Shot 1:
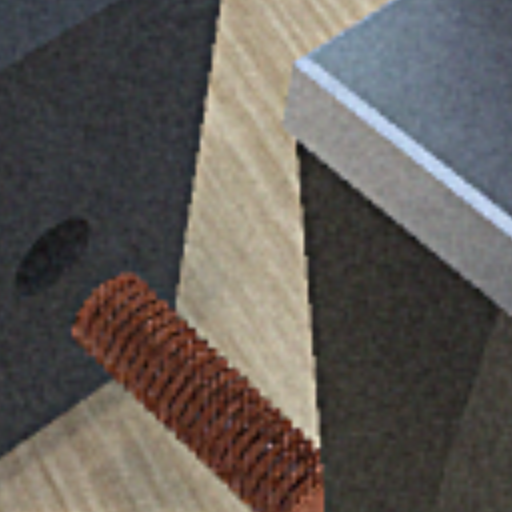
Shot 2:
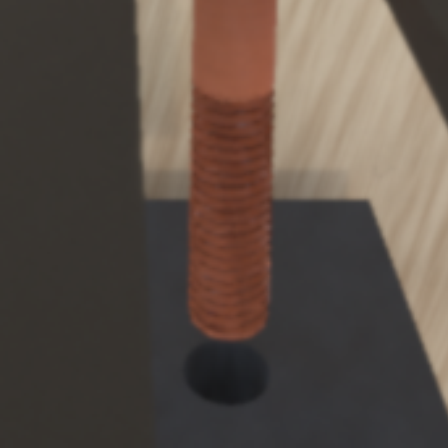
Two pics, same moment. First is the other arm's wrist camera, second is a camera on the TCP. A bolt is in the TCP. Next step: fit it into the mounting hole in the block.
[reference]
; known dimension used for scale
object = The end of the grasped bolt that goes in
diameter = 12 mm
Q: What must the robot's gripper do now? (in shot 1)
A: It's lined up and straight, so slide it straight in.
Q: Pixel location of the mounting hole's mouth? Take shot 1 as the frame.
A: (52, 256)
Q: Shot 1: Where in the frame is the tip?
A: (104, 306)
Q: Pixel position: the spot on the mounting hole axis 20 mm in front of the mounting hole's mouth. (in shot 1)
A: (153, 353)
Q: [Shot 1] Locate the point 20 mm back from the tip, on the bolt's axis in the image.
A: (208, 405)
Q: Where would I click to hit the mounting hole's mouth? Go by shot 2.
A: (226, 371)
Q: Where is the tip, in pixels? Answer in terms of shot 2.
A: (228, 313)
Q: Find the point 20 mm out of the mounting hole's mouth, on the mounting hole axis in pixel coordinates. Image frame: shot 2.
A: (229, 258)
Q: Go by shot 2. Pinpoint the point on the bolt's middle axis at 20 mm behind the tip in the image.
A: (230, 196)
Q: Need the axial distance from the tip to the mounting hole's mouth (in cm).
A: 1.04 cm
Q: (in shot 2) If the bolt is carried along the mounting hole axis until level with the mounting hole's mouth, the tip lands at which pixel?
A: (226, 371)
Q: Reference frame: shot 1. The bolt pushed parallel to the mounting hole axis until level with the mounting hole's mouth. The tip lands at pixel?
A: (52, 256)
